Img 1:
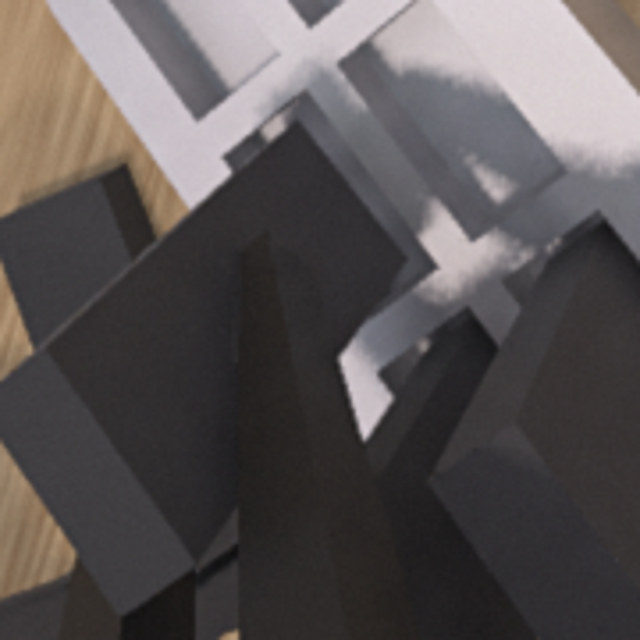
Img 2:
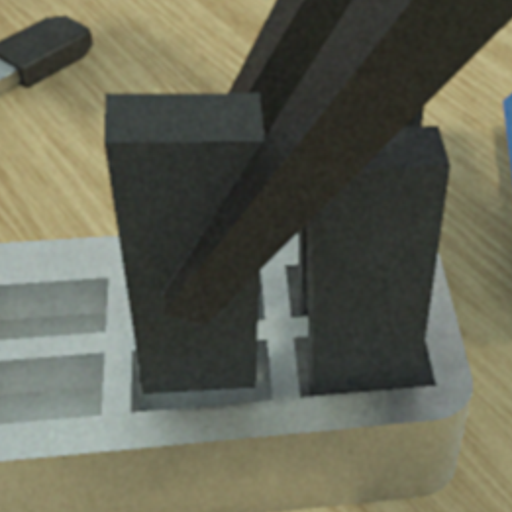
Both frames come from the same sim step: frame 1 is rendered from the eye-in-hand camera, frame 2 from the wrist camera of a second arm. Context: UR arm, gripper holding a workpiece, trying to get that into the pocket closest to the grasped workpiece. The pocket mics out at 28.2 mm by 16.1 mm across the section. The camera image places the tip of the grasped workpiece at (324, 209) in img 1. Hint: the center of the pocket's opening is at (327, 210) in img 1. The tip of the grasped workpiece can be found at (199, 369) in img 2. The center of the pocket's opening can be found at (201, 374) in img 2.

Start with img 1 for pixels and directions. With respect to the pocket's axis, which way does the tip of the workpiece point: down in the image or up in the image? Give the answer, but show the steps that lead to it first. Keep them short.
Tip at (324, 209)
50 mm back along its center line: (163, 390)
If it were straight, that would be at (177, 340)
The difference has a component of 52.6 px down in the image
At about 10.09 px/mm, that's 52.6 / 10.09 = 5.2 mm
Its back end leans asin(5.2 / 50) = 6° that way, so its tip points up in the image
Answer: up
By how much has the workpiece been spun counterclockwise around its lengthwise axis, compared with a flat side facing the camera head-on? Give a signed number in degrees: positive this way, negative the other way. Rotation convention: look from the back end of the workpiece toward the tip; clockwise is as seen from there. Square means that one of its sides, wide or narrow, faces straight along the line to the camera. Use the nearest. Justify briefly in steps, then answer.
Across its tip, its midline runs from (271, 139) to (380, 280)
Square to the camera, that would run from (263, 147) to (388, 272)
So it's rolled about 9° clockwise
Answer: -9
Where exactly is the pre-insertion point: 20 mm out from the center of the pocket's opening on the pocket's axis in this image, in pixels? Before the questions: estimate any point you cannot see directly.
(277, 254)
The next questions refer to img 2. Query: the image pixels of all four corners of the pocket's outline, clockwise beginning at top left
(131, 350), (267, 339), (273, 400), (130, 413)
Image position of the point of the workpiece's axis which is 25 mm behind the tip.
(194, 294)
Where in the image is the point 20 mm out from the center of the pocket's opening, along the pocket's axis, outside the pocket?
(191, 309)
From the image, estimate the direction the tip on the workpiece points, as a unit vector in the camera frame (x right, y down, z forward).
[-0.12, 0.58, 0.81]
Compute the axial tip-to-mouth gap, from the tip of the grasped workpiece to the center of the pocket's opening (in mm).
1.3
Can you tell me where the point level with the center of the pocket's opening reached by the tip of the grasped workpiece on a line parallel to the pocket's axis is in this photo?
(199, 373)
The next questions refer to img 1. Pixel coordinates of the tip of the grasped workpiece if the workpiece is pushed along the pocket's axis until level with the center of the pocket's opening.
(327, 206)
